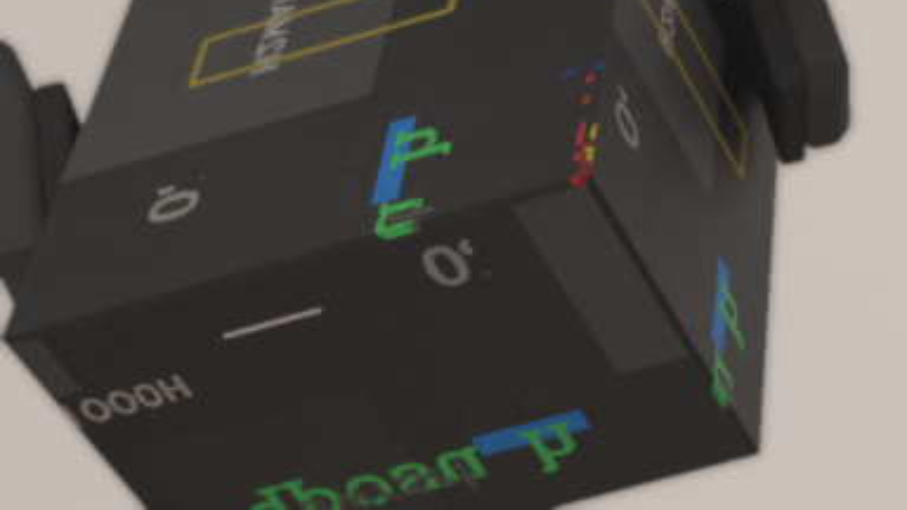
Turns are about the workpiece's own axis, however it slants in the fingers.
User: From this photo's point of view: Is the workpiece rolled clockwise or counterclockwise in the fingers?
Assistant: Counterclockwise

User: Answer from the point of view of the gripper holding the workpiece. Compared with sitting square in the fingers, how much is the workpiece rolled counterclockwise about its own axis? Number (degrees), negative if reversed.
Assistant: -17
